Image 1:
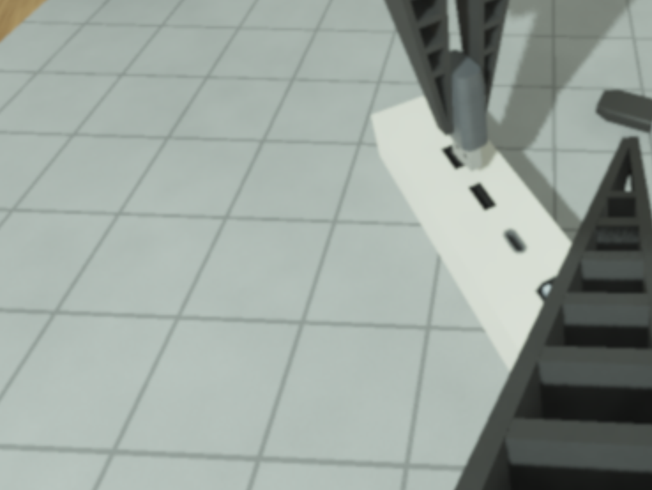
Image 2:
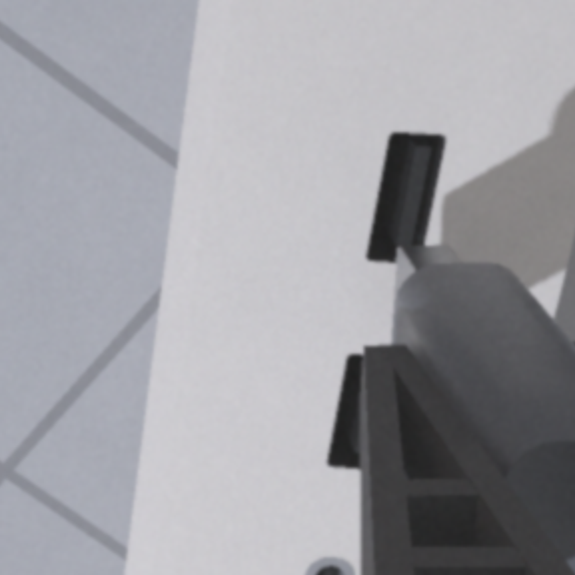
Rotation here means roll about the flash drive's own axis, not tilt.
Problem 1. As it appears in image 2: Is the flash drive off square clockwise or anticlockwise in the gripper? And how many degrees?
0.0 deg
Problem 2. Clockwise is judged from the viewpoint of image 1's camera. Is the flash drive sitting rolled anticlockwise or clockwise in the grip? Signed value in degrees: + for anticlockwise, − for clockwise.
0.0
